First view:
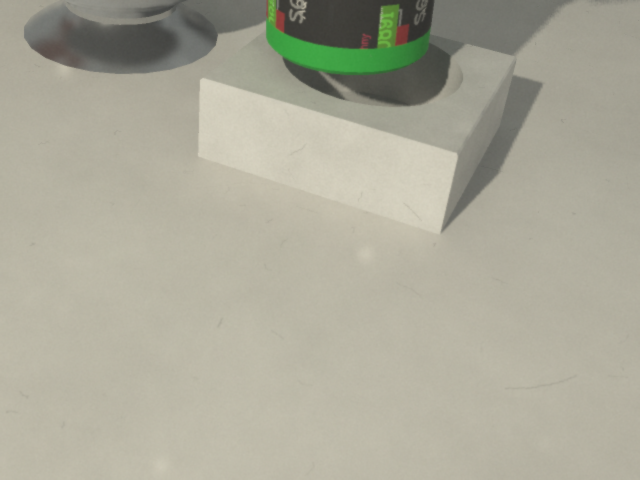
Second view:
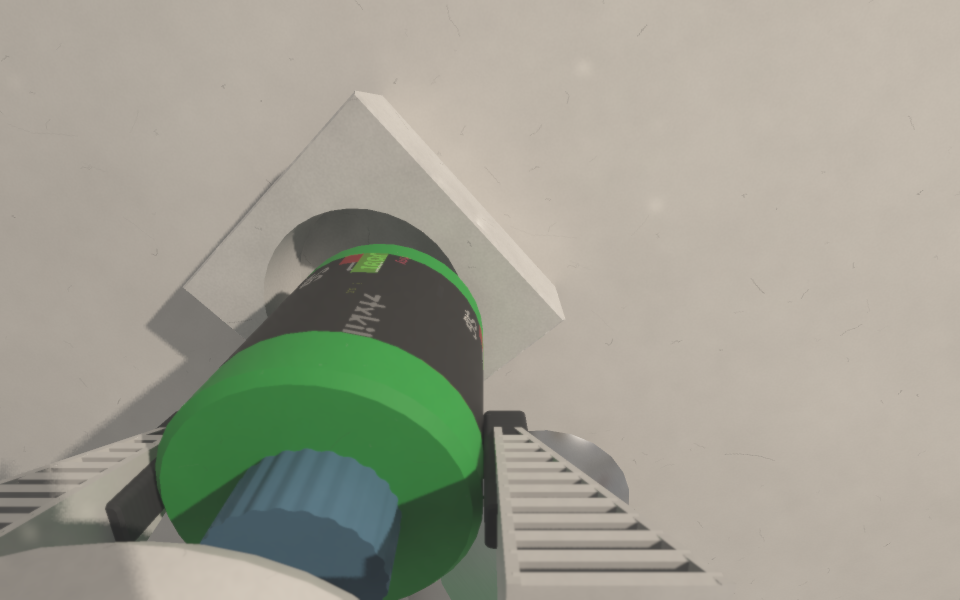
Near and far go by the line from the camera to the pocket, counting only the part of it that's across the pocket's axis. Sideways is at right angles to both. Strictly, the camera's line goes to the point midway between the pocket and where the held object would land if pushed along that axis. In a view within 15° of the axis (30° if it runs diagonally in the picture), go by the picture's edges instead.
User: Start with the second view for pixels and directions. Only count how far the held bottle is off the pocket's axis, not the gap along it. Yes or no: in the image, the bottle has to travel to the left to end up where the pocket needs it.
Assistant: Yes

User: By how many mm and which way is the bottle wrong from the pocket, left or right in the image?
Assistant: 10.6 mm right

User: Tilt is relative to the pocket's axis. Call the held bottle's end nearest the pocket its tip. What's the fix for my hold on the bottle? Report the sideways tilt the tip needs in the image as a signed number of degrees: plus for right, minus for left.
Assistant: 3°
